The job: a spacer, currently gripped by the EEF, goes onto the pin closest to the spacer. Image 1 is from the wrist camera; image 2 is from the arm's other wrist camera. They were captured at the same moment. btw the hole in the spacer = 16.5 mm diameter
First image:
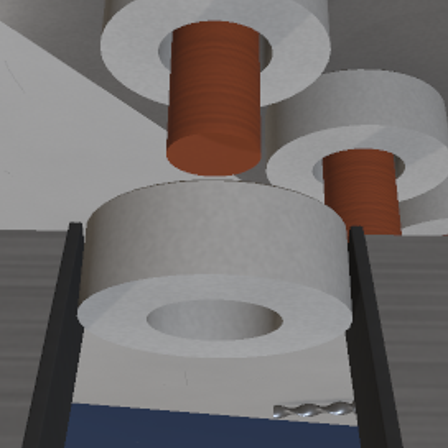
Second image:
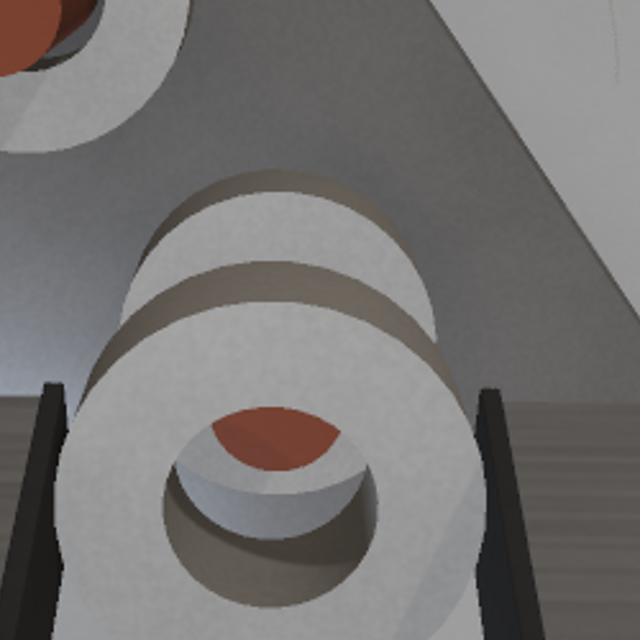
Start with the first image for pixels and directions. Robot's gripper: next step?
It's lined up and straight, so slide it straight on.
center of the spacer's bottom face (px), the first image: (216, 234)
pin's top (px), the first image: (213, 155)
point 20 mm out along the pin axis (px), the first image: (211, 302)
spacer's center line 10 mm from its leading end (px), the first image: (214, 312)
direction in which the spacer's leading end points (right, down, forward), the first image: [0.01, -0.83, 0.55]
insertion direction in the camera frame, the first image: [0.01, -0.83, 0.55]
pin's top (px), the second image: (277, 407)
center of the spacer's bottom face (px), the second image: (271, 448)
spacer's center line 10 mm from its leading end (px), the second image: (270, 502)
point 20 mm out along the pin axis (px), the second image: (276, 505)
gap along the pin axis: 11 mm
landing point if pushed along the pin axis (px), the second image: (271, 399)
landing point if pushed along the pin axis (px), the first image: (217, 158)
